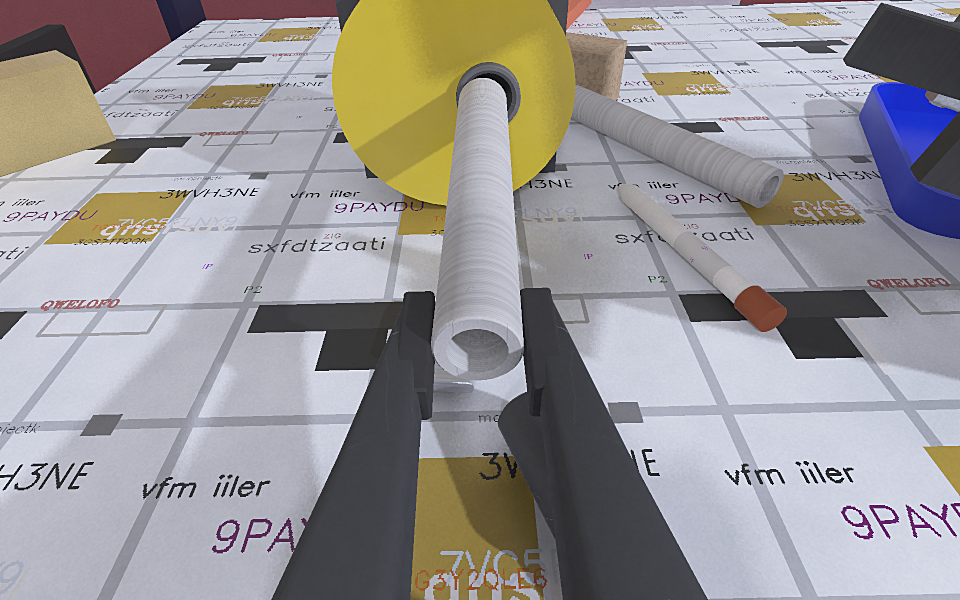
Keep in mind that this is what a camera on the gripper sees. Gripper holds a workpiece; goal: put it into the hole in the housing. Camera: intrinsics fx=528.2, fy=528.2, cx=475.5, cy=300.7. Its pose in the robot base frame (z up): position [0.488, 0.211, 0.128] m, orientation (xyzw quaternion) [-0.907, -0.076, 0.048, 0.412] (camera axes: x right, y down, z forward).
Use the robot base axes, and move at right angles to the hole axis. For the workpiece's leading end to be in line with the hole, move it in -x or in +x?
+x
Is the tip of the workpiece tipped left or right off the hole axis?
Right
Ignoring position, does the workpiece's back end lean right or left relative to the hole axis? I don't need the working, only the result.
Left
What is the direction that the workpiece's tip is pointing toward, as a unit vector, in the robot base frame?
[-0.16, 0.99, 0.00]
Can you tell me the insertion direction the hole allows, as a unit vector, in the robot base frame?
[-0.20, 0.98, 0.00]
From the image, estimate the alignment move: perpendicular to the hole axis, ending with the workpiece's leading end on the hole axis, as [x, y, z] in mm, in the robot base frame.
[2.3, 0.5, 0.3]
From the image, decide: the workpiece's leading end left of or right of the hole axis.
Left
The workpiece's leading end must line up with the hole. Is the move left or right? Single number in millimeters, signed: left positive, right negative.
-2
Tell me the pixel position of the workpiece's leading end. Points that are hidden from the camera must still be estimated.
[482, 102]
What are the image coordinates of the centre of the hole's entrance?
[488, 99]
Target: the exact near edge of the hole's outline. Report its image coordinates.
[486, 74]
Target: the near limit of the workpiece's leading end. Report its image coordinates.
[480, 77]
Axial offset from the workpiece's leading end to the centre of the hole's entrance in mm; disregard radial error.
2 mm
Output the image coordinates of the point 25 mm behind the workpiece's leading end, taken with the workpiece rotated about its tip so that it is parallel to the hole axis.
[484, 129]
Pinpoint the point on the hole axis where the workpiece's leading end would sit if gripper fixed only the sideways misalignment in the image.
[488, 101]
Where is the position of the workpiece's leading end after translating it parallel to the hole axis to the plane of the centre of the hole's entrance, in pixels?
[482, 100]
